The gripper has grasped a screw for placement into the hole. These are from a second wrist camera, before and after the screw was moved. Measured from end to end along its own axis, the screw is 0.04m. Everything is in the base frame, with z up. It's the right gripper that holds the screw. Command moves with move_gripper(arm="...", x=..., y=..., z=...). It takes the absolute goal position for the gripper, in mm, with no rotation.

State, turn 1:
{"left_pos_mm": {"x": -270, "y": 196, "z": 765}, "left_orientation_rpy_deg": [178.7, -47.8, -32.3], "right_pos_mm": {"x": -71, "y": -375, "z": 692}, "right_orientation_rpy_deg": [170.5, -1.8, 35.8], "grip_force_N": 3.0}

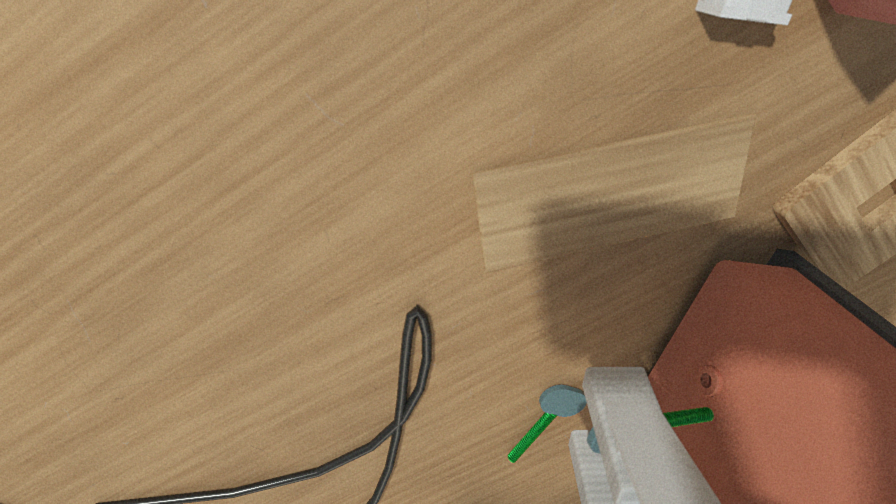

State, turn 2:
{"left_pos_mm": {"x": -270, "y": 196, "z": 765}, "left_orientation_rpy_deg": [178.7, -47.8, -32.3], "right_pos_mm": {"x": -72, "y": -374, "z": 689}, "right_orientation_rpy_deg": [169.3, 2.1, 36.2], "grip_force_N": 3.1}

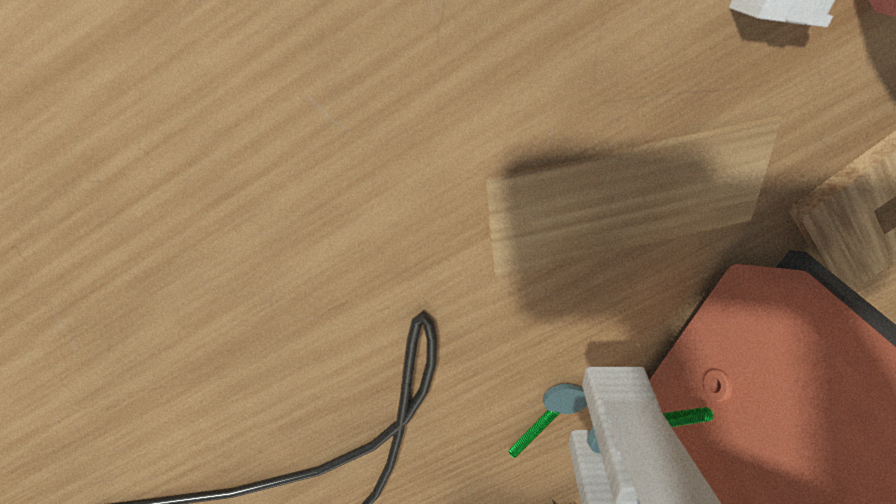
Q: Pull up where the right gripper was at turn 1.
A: {"x": -71, "y": -375, "z": 692}
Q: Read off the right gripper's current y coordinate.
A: -374 mm
